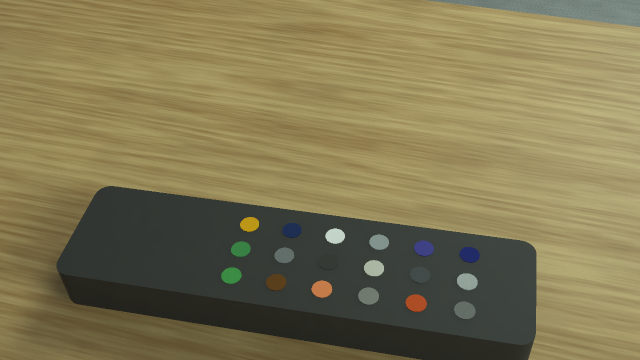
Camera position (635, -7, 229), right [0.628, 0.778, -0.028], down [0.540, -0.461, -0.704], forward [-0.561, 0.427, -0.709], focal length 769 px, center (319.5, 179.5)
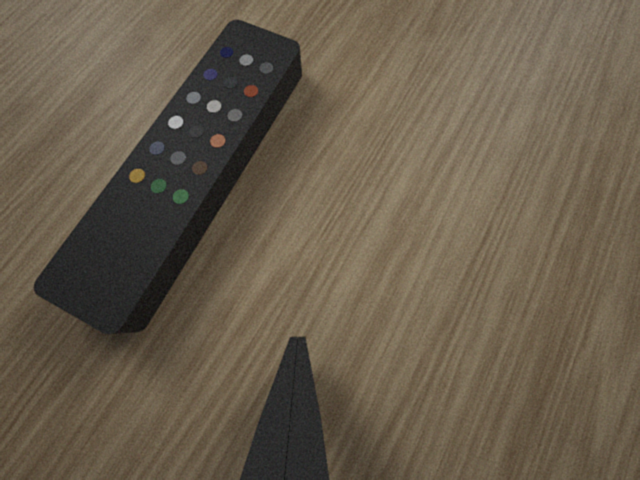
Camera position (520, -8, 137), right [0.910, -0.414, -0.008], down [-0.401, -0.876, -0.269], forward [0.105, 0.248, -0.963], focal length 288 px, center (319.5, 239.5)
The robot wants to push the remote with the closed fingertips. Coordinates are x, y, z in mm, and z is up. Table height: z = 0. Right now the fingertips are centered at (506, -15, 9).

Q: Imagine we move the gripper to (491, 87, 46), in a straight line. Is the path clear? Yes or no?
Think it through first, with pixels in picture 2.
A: Path of the gripper's tip: (298, 351) to (146, 115)
Height above the table: 9 mm to 46 mm
Nothing is in the way.
Answer: Yes

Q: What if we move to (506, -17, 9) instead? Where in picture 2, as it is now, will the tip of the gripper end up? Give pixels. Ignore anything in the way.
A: (300, 355)

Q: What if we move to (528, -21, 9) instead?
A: (352, 342)
